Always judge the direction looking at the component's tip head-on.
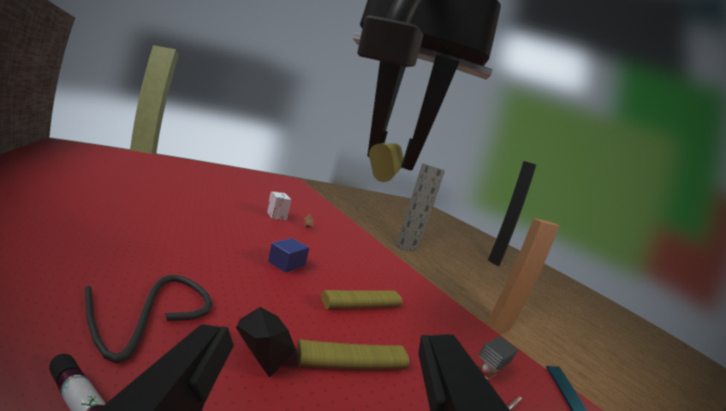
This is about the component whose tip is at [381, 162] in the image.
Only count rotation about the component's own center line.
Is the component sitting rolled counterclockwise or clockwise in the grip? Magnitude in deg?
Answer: 28.3° counterclockwise
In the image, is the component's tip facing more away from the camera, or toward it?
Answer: Toward
